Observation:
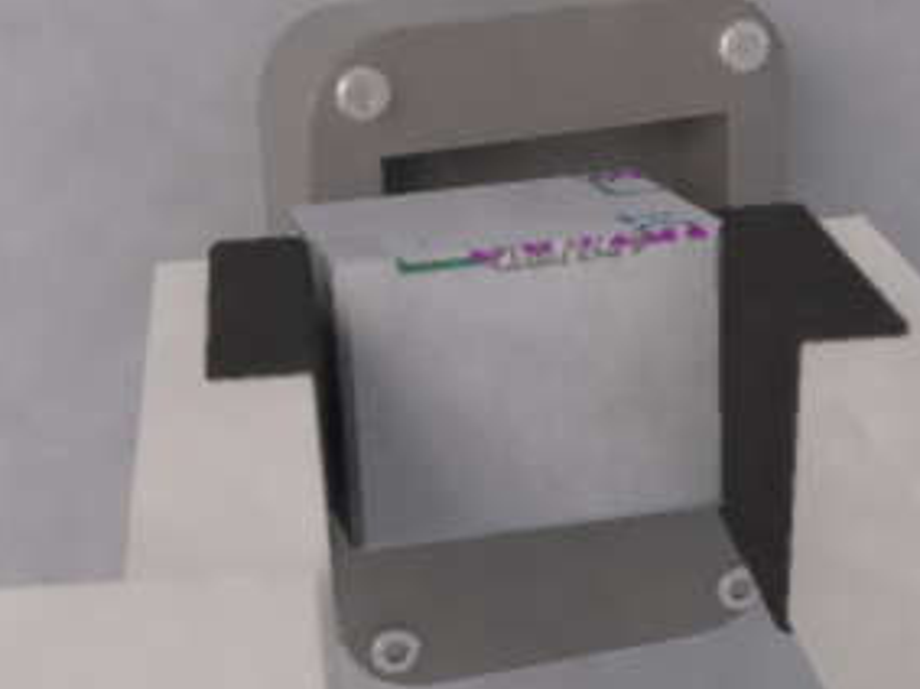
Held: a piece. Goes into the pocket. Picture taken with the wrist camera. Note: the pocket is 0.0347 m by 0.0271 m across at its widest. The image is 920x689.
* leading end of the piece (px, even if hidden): (463, 313)
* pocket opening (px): (560, 272)
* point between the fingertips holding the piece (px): (508, 360)
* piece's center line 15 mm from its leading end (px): (505, 357)
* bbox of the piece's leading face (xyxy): [296, 178, 623, 446]
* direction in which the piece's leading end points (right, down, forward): [-0.12, -0.27, 0.96]
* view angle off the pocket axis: 28°
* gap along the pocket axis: 2.1 mm
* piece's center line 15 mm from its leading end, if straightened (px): (522, 362)
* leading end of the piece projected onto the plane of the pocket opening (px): (456, 307)
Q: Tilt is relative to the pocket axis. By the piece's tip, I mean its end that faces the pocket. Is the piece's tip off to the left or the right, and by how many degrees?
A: The right, 6°
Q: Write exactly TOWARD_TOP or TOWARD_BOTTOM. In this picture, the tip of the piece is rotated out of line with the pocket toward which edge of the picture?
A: TOWARD_BOTTOM
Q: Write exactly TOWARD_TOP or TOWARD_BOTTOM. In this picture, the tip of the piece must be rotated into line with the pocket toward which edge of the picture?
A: TOWARD_TOP
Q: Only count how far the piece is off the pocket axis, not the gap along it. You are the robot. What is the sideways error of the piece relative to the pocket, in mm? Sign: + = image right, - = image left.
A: -10.5 mm
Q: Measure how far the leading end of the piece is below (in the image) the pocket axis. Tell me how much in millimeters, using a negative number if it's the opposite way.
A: 2.9
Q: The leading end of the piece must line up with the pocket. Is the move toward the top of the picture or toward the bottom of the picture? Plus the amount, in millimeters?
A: 2.9 mm up
